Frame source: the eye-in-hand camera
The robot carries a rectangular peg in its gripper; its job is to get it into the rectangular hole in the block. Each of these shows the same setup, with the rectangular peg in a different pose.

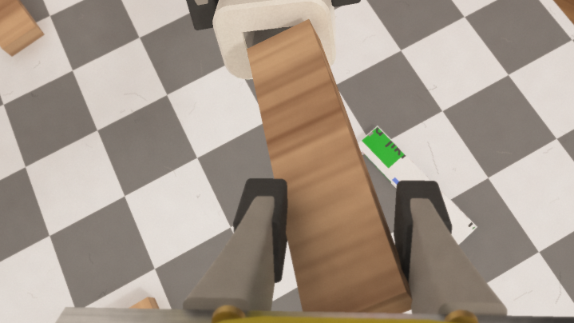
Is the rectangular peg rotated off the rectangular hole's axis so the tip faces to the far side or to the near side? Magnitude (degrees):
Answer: Near side, 4°

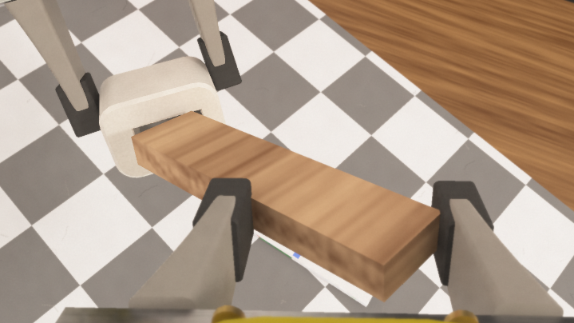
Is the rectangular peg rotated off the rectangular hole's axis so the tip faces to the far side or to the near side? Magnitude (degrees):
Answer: Far side, 5°

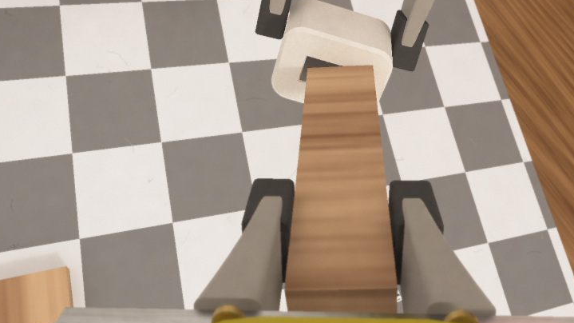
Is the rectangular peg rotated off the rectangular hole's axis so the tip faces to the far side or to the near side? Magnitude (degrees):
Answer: Far side, 3°

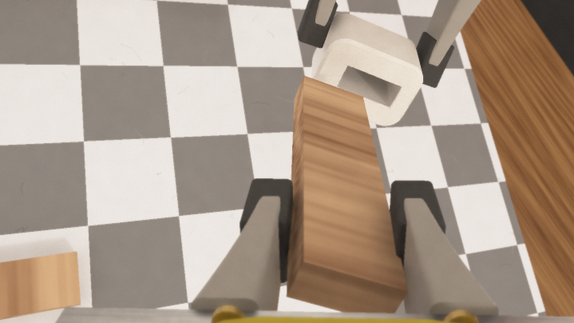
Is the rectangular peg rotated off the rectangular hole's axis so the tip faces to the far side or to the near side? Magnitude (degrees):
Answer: Far side, 7°

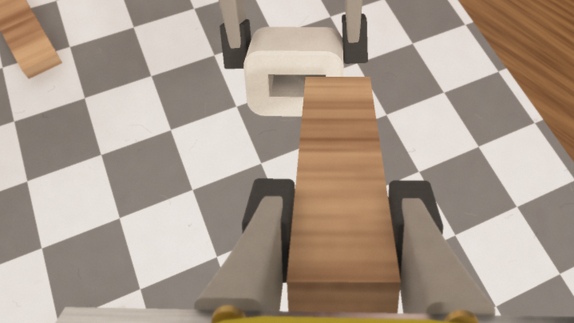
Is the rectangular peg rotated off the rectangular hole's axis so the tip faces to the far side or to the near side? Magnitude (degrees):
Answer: Far side, 3°

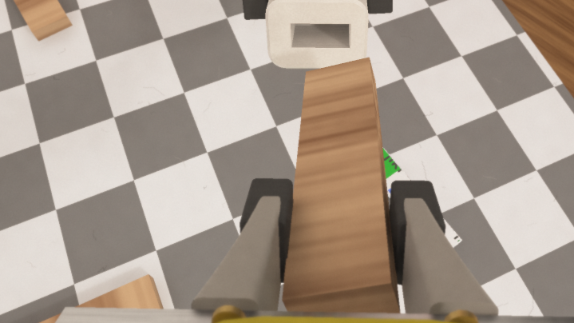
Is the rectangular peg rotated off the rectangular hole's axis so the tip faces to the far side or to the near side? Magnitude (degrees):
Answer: 0°

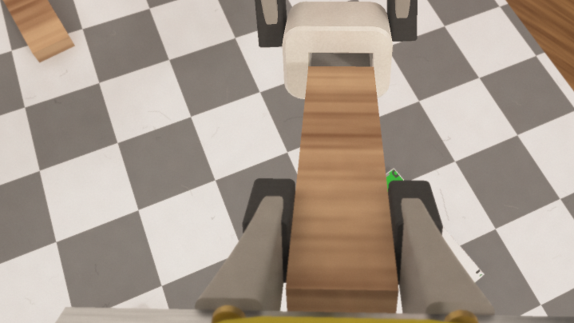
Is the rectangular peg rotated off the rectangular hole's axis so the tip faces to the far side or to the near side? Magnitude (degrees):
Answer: 0°

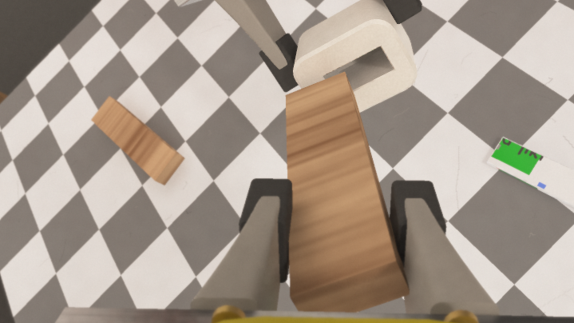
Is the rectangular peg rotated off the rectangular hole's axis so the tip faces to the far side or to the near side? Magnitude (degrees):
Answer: Far side, 4°
